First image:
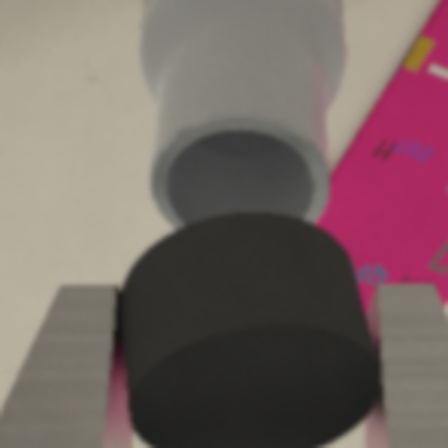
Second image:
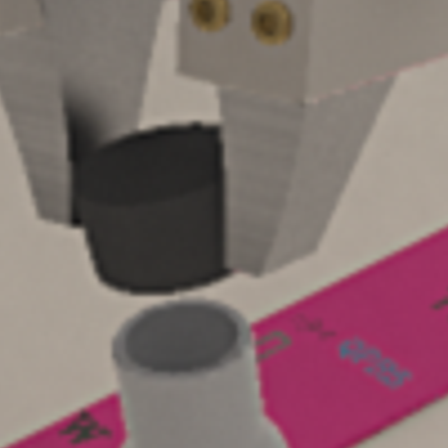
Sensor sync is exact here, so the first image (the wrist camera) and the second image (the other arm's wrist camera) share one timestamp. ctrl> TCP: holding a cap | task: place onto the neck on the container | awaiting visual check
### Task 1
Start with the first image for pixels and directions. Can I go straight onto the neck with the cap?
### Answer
Not yet. Swing the cap's rear end 8° left and 2° to the near side, pivoting on its leading end. Move the cap 3 mm to the near side. Then slide it straight on.
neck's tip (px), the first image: (240, 190)
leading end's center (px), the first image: (238, 294)
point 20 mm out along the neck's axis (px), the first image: (237, 339)
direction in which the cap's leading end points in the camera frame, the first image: [-0.14, -0.82, 0.55]
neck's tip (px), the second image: (181, 337)
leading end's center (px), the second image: (182, 252)
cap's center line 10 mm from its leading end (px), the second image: (164, 183)
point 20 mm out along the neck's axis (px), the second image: (160, 210)
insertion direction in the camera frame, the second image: [0.05, 0.77, 0.64]
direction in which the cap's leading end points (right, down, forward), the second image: [0.15, 0.82, 0.55]
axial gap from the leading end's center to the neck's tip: 12 mm
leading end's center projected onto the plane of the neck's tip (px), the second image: (193, 325)
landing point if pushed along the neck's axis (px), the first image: (240, 212)
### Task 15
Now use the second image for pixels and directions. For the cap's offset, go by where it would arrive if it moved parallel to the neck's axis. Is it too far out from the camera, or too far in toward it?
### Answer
Too far out from the camera, 2 mm.
